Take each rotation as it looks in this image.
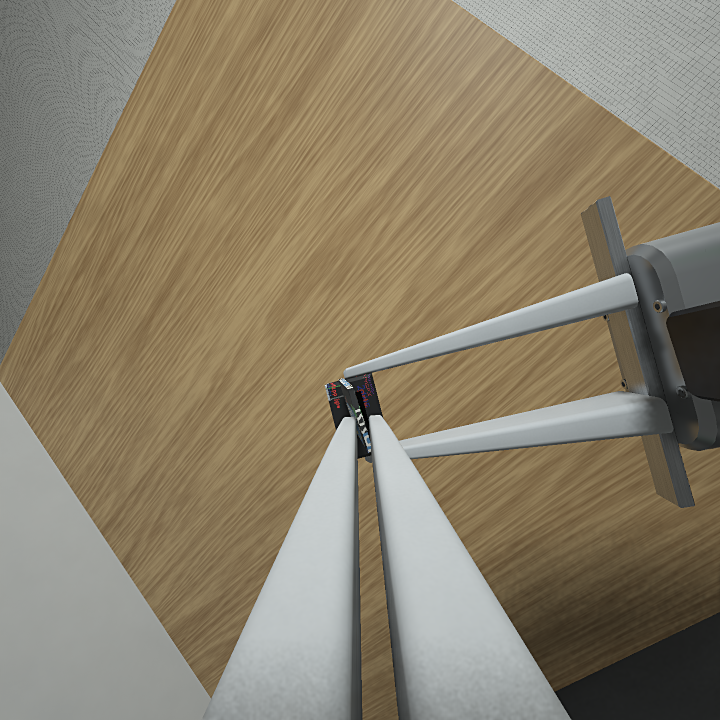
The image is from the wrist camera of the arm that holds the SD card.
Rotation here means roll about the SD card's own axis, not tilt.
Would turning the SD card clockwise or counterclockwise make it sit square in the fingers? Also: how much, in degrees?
14.5° clockwise
